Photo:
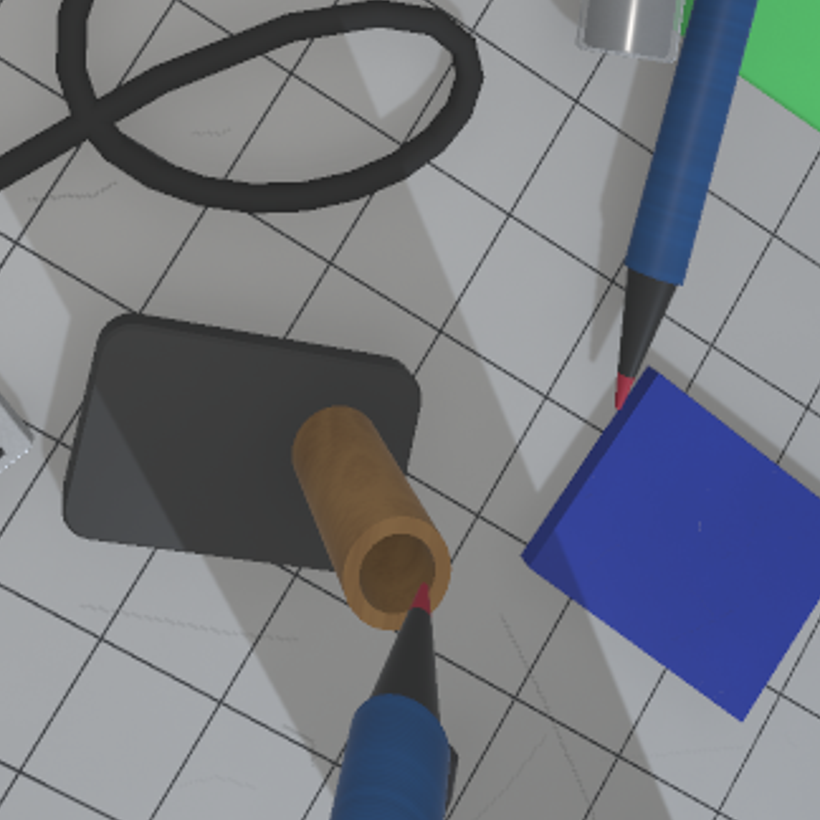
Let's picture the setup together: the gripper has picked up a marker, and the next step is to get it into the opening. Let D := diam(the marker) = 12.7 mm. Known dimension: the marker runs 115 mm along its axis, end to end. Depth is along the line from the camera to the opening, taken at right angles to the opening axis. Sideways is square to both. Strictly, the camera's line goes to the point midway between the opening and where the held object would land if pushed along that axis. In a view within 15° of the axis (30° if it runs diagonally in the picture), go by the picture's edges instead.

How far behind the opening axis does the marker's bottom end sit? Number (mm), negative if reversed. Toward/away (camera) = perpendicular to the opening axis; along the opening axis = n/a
-2.1
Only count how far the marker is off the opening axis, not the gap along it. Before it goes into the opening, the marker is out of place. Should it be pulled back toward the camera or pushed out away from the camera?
Pushed out
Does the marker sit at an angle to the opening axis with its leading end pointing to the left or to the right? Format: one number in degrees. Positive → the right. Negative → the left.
+24
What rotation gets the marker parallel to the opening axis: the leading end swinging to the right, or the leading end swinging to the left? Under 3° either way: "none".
Left
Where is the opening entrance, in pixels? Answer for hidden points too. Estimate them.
(397, 573)
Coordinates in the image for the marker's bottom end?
(424, 586)
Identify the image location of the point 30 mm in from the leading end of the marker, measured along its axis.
(399, 742)
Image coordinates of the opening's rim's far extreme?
(414, 607)
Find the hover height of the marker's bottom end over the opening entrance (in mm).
8.7 mm
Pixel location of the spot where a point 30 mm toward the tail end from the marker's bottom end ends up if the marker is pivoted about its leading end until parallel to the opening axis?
(505, 737)
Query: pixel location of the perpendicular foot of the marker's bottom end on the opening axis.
(414, 608)
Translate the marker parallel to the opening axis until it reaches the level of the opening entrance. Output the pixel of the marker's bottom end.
(406, 553)
